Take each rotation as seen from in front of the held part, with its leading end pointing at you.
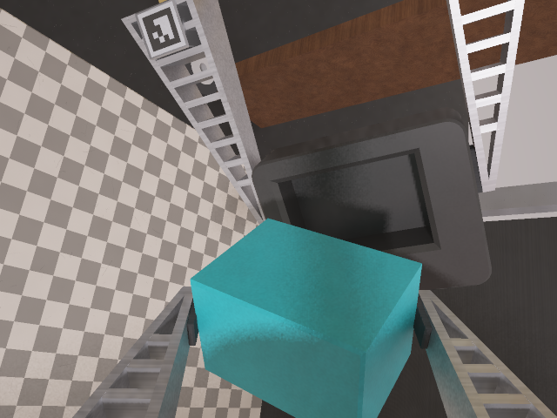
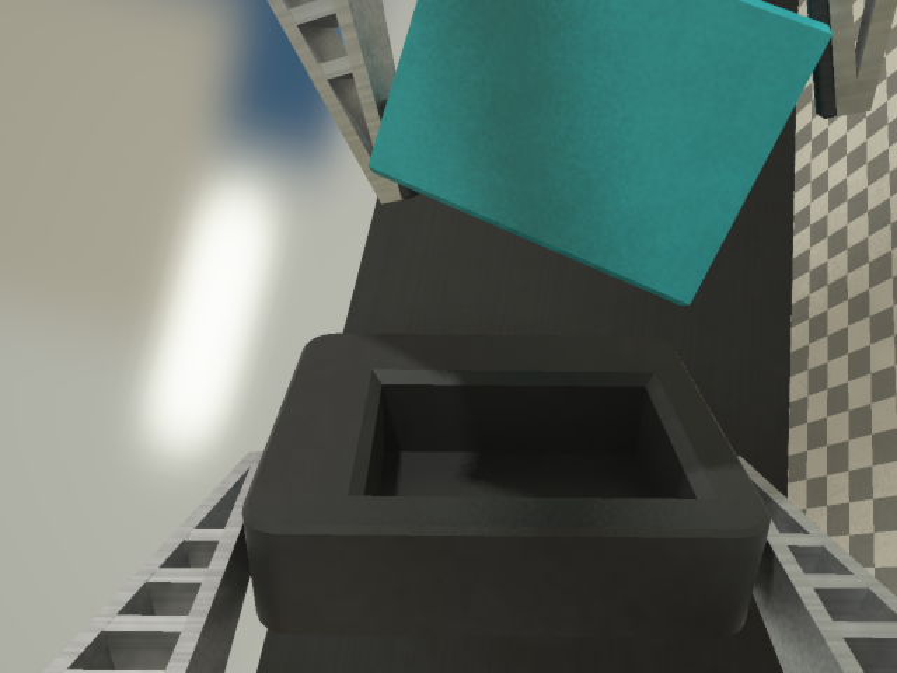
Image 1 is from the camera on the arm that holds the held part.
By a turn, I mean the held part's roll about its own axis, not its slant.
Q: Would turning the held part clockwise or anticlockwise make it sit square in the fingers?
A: anticlockwise

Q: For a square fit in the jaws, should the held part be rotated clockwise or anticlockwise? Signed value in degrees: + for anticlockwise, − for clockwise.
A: 4.0

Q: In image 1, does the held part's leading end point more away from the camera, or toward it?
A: away
